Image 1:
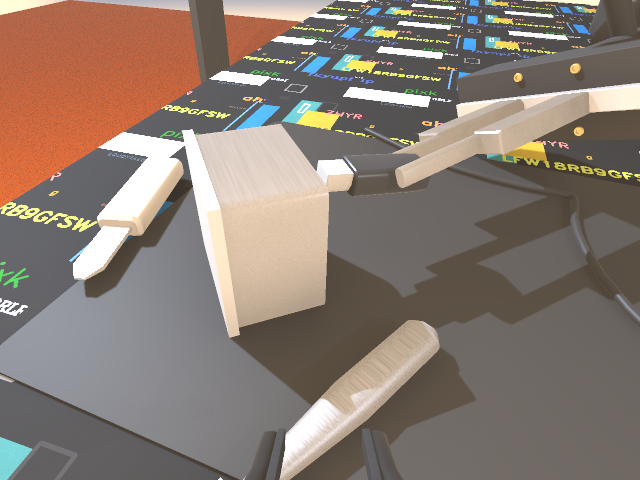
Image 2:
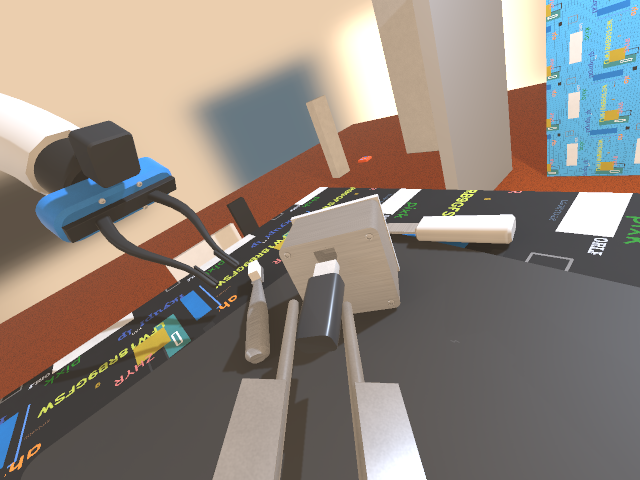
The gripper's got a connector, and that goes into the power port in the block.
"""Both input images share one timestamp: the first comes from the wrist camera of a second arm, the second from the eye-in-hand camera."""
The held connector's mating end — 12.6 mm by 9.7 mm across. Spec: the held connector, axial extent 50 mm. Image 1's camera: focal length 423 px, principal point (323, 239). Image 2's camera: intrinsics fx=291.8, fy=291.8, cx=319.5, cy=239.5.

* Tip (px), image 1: (321, 177)
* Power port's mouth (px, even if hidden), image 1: (302, 180)
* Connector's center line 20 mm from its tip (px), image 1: (362, 174)
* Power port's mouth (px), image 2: (326, 256)
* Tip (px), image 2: (329, 267)
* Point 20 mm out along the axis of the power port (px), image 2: (320, 277)
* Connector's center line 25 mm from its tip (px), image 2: (323, 300)
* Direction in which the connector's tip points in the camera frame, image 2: [0.14, -0.62, 0.77]
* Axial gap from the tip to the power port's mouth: 9 mm
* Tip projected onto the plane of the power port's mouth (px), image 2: (331, 257)
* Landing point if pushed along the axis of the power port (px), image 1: (301, 181)

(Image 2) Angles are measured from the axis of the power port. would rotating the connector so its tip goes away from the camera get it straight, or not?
yes

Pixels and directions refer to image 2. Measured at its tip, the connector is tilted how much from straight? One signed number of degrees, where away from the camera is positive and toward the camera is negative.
-6°

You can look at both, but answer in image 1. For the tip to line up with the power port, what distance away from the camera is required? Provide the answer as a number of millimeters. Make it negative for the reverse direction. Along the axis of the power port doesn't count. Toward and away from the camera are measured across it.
-3

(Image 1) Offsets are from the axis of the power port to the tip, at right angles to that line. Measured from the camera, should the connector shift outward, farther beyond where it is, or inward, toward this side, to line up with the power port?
Inward
